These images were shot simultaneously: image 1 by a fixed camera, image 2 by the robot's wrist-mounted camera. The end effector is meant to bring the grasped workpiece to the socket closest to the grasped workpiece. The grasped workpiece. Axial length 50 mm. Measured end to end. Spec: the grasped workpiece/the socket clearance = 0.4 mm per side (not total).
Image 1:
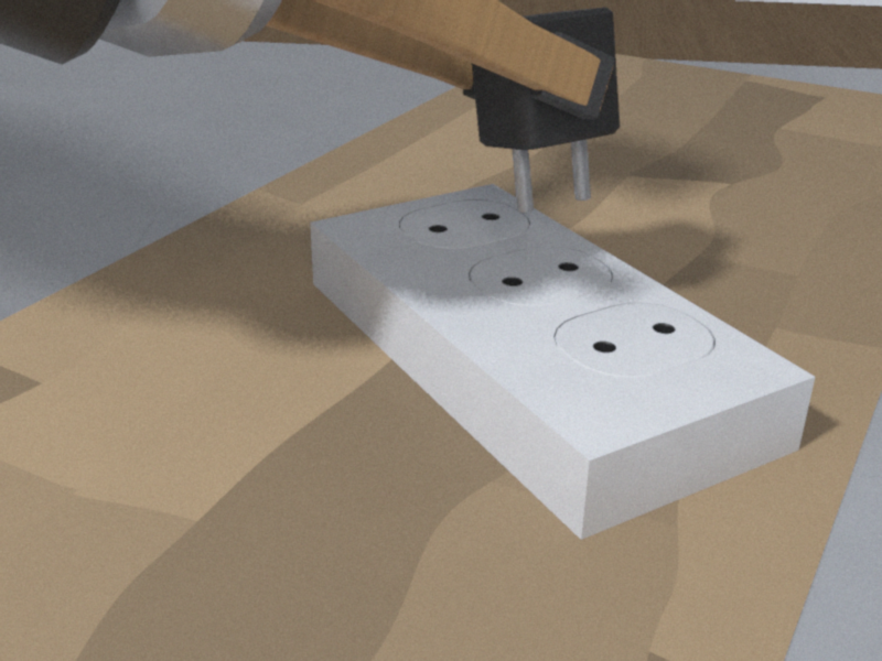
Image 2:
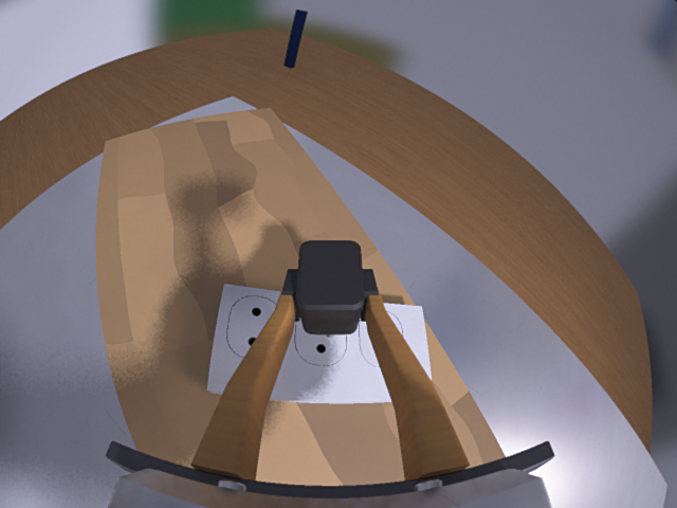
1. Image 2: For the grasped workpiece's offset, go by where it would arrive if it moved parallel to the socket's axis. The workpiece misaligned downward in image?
No
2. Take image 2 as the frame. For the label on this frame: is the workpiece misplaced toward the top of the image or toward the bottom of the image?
Top
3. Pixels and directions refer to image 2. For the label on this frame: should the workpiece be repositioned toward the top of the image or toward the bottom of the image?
Bottom
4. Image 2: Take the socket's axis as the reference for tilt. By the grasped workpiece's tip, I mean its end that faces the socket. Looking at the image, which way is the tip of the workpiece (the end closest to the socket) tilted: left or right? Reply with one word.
right
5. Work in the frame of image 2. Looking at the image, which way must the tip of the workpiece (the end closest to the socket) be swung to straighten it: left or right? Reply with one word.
left
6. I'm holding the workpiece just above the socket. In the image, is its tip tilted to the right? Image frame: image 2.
Yes
